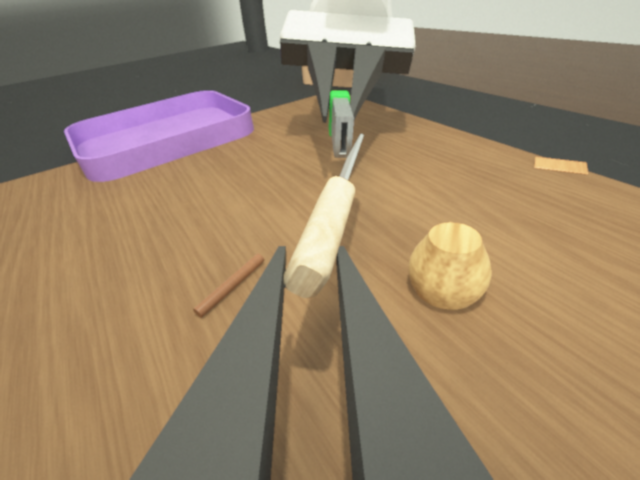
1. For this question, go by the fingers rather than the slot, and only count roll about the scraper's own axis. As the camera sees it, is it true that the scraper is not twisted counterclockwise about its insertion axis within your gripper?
Yes
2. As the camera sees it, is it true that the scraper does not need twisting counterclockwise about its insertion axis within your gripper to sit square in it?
No
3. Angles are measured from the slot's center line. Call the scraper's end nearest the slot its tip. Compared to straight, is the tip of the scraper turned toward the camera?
No
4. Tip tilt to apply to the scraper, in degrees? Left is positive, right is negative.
+13°
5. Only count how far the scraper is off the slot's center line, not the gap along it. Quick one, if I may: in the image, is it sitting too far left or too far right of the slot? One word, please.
right
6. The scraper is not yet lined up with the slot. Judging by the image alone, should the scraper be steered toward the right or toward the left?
Toward the left
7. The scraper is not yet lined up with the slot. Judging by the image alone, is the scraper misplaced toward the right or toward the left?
Toward the right
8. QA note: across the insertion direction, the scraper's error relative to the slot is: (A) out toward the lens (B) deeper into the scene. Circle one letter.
B
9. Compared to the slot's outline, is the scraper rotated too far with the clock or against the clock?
with
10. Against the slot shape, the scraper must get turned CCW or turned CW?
CCW
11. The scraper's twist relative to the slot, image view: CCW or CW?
CW
